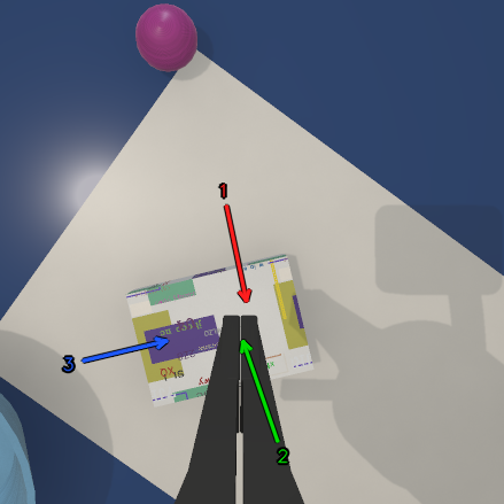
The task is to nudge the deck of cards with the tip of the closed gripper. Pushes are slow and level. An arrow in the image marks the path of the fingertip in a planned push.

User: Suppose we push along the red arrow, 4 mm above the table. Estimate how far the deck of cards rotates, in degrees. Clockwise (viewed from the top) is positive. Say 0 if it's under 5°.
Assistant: 24
